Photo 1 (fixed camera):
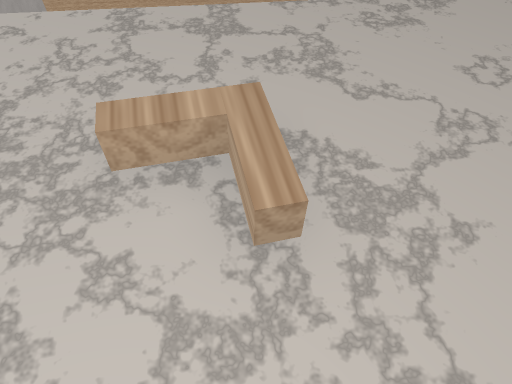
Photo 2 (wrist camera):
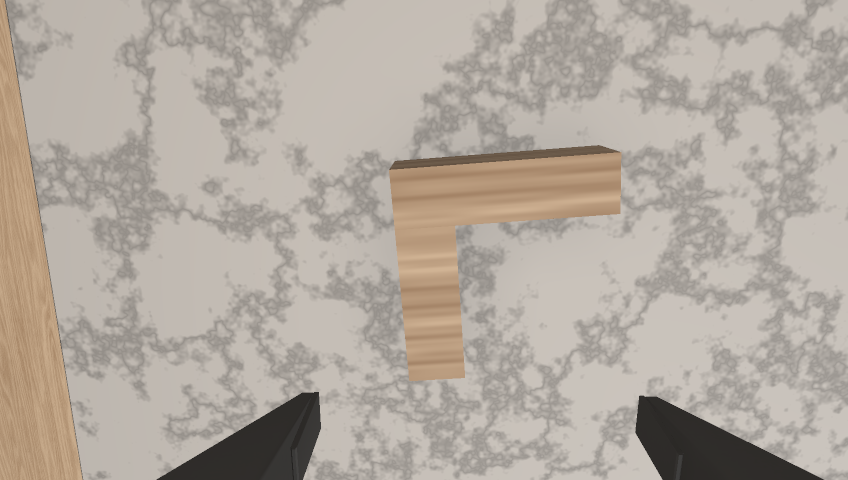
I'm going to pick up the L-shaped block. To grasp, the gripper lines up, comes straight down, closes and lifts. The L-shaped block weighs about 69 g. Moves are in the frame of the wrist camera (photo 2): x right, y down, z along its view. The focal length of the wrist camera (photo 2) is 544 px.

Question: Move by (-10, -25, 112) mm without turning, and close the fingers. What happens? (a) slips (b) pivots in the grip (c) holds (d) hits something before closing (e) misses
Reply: c
